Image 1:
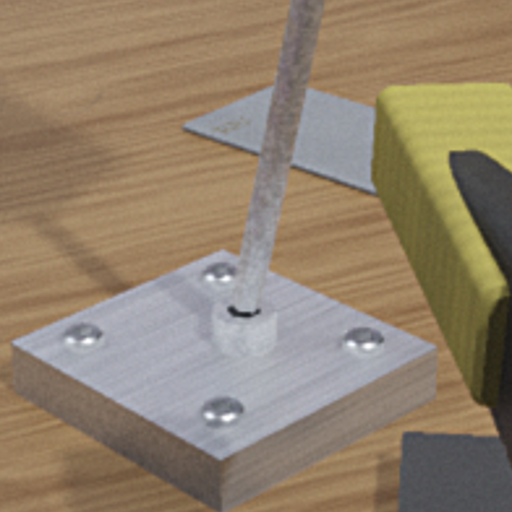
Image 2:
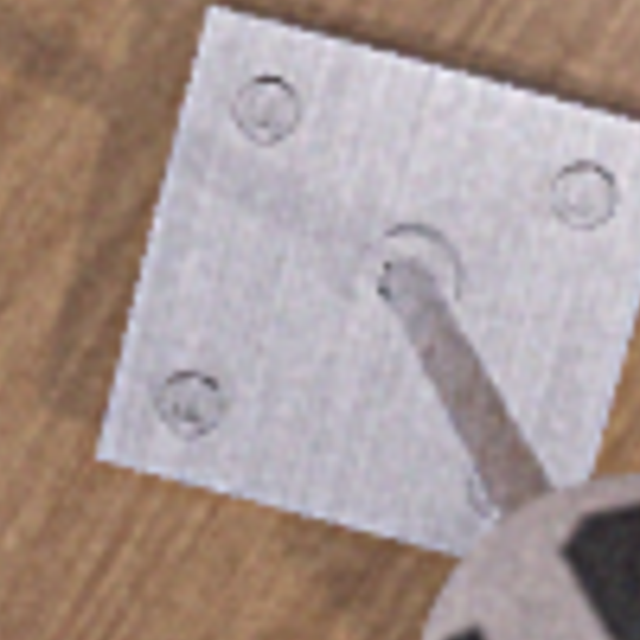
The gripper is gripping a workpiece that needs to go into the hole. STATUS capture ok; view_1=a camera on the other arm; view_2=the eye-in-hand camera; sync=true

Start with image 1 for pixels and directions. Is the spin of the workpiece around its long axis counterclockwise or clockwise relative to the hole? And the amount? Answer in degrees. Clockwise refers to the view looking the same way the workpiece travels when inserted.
Hard to tell from this view: somewhere between 7° counterclockwise and 38° counterclockwise. A closer look or another angle would help.
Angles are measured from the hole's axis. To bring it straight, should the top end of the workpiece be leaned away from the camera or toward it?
Lean it 10 degrees away from the camera.
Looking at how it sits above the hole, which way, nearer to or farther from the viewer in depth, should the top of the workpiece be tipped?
Away from the viewer
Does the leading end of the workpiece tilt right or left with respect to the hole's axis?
left
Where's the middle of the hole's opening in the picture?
(243, 310)
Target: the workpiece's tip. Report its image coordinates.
(245, 305)
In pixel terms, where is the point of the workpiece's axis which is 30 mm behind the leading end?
(294, 65)
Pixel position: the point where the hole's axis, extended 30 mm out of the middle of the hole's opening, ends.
(240, 44)
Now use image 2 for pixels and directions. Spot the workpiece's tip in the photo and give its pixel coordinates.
(406, 282)
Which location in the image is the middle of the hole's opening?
(406, 284)
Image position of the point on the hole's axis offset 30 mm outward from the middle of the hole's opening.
(351, 380)
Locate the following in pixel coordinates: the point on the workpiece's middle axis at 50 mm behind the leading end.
(531, 508)
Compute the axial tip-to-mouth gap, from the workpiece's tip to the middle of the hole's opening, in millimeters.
0.5 mm
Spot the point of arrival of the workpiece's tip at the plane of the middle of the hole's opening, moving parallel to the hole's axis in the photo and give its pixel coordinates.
(407, 280)
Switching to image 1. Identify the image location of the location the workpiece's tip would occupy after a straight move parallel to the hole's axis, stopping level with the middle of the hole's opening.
(245, 309)
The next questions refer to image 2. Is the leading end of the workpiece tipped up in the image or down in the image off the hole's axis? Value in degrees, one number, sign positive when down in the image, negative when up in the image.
-4
